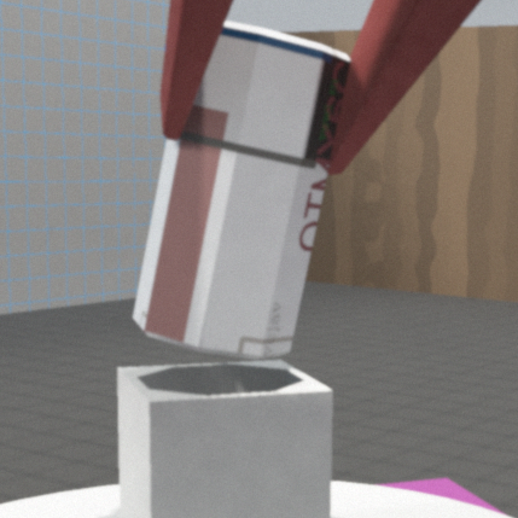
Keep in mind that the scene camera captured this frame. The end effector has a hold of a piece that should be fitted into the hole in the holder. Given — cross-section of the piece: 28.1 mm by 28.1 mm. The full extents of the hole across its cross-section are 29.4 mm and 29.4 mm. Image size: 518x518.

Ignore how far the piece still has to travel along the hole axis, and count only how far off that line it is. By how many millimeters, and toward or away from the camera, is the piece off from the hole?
3.6 mm away from the camera.

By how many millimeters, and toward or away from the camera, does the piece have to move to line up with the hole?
3.6 mm toward the camera.

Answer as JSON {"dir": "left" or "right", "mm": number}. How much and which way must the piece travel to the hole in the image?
{"dir": "right", "mm": 1.9}

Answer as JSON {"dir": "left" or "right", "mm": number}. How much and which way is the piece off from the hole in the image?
{"dir": "left", "mm": 1.9}

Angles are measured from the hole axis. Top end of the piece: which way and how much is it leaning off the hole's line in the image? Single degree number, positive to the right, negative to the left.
11°
